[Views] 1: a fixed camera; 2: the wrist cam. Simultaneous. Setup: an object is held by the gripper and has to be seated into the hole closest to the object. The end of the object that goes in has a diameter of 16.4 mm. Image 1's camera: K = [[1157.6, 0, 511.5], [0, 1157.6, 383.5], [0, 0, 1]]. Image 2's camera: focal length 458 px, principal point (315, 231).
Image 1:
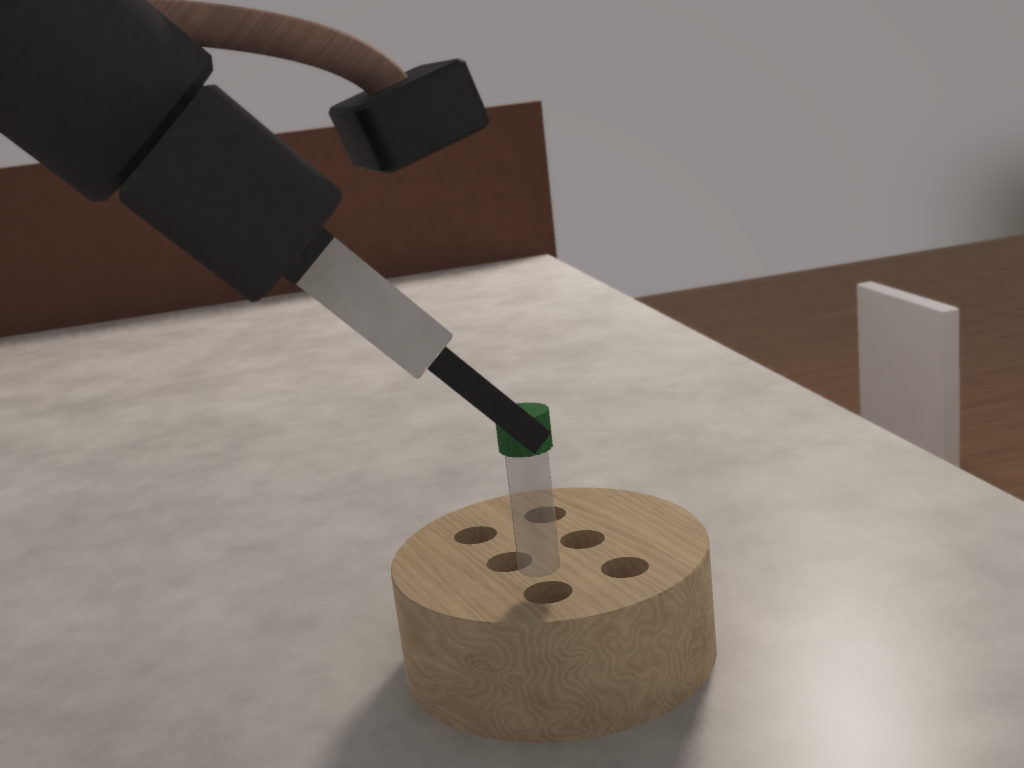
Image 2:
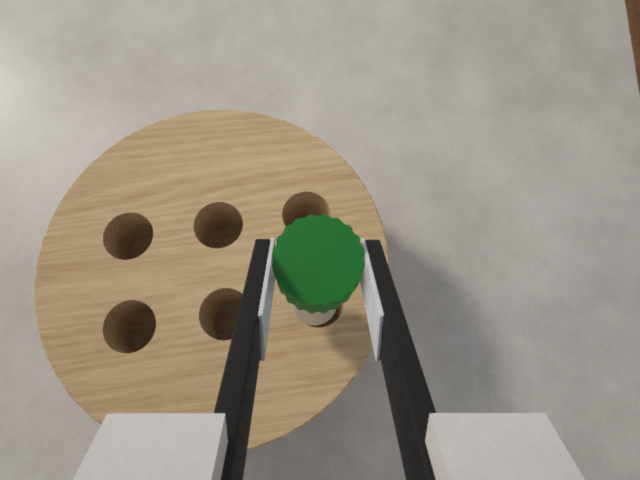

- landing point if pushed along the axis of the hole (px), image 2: (313, 306)
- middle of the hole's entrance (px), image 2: (318, 301)
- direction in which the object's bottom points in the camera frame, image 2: [-0.02, 0.30, 0.95]
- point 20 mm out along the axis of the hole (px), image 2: (319, 292)
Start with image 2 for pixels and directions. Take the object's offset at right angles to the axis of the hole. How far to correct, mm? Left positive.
-1.8 mm
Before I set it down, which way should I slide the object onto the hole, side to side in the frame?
Right
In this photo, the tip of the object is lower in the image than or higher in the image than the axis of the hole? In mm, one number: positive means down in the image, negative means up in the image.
1.8
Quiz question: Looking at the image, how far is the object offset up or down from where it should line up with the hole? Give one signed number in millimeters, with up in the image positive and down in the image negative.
-1.8 mm
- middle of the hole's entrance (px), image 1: (547, 592)
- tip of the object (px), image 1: (539, 568)
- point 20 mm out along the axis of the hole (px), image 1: (542, 544)
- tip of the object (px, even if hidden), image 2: (313, 302)
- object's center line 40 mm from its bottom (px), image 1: (528, 471)
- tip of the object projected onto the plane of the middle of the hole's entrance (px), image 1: (542, 591)
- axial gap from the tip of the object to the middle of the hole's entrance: 9.8 mm
